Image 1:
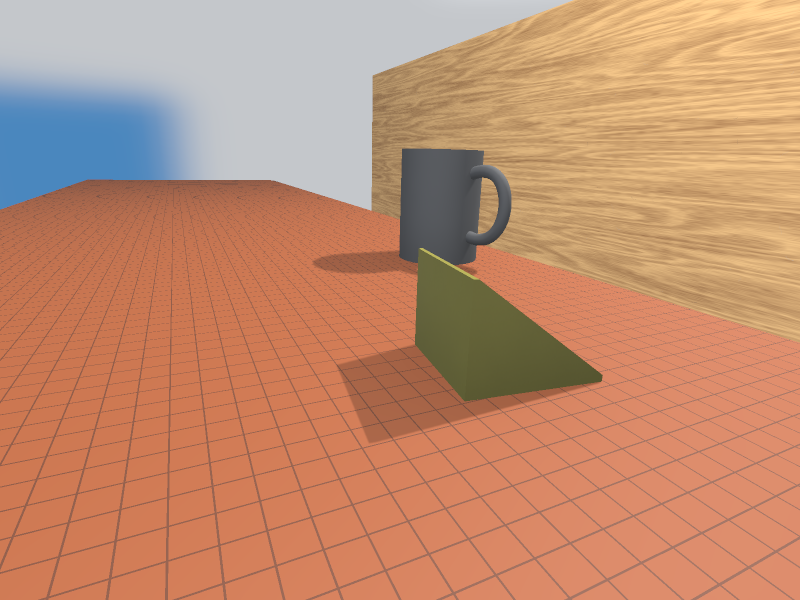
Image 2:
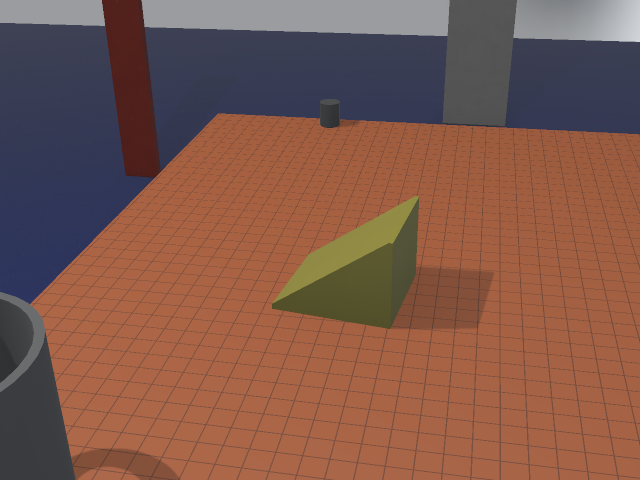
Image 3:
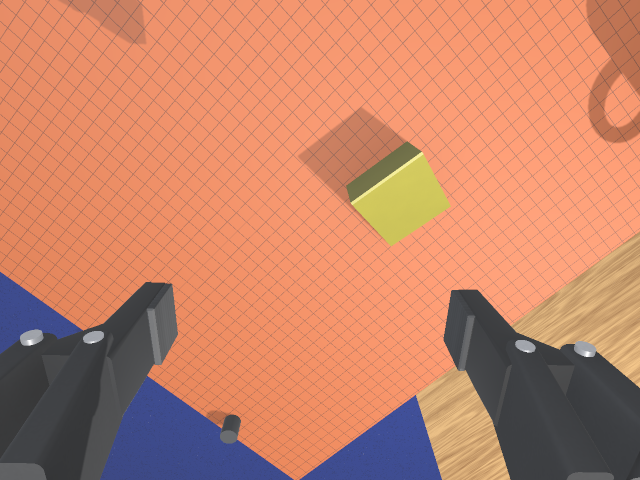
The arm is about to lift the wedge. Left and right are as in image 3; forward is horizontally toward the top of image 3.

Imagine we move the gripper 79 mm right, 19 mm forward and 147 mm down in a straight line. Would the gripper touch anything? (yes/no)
no
